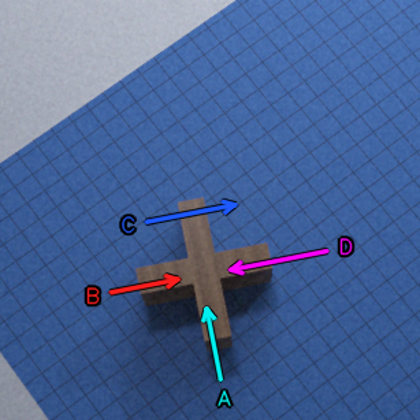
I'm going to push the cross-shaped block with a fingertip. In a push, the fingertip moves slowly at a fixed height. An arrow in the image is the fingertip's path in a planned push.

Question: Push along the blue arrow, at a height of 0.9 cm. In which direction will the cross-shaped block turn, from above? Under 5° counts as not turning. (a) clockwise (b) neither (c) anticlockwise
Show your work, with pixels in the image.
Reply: The push goes from [146, 221] to [234, 204].
In the image, it goes mostly right.
The center of mass is at [205, 275].
The push's line passes above the center of mass.
Pushing right, above the center of mass, turns it clockwise.
Answer: a
